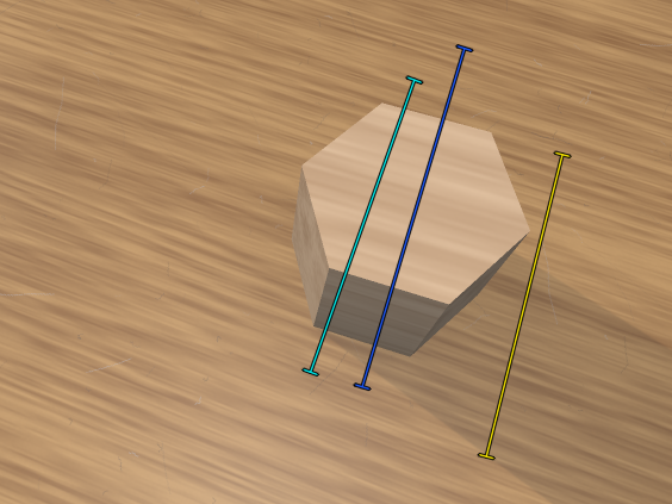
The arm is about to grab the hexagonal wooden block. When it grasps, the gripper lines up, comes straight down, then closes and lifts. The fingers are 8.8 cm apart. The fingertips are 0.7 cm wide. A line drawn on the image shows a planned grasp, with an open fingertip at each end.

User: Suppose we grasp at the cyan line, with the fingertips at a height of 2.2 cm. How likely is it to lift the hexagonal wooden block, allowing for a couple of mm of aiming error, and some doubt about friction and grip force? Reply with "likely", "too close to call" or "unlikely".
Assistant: likely
